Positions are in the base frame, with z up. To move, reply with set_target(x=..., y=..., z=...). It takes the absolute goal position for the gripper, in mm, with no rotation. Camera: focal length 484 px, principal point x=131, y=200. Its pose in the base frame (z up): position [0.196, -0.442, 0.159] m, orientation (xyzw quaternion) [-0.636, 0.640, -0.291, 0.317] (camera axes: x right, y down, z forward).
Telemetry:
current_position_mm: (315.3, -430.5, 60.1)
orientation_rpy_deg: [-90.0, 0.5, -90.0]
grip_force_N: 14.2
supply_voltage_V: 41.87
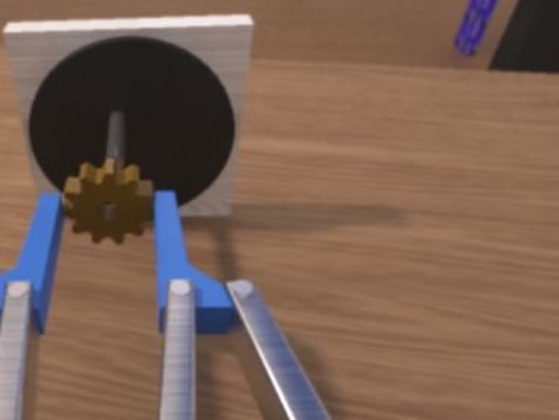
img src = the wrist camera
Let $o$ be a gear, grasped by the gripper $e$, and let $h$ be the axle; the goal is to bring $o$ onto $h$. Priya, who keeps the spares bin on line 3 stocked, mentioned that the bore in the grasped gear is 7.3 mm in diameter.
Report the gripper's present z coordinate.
60.1 mm
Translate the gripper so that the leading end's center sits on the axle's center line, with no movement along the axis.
set_target(x=315.3, y=-431.4, z=58.1)
